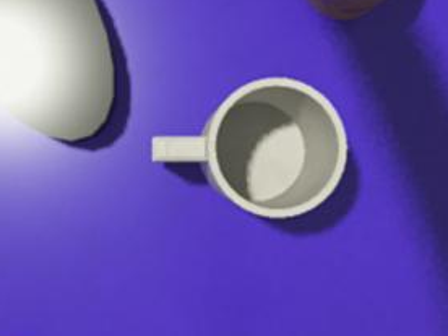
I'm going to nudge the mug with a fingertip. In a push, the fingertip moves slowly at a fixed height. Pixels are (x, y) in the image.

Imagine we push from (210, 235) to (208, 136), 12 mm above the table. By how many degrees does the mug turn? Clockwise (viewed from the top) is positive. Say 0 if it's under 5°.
34
